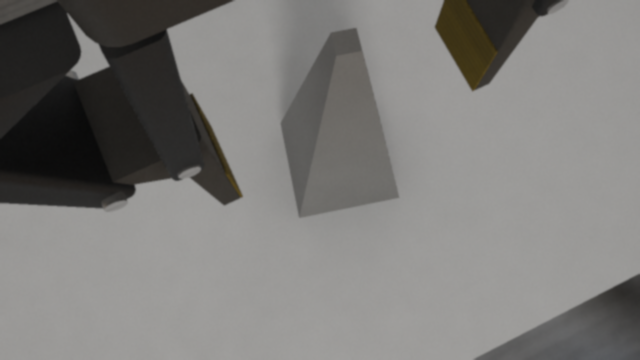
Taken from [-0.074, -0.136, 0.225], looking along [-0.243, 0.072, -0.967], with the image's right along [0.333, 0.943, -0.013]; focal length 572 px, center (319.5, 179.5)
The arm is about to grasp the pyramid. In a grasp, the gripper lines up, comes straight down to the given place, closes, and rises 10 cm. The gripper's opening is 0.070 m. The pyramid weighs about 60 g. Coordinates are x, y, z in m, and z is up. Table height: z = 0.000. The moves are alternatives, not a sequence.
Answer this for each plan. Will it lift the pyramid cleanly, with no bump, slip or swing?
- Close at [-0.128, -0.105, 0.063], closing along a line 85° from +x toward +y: Yes.
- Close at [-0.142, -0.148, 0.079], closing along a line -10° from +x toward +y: No.
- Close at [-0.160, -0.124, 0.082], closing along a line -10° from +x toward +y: No.
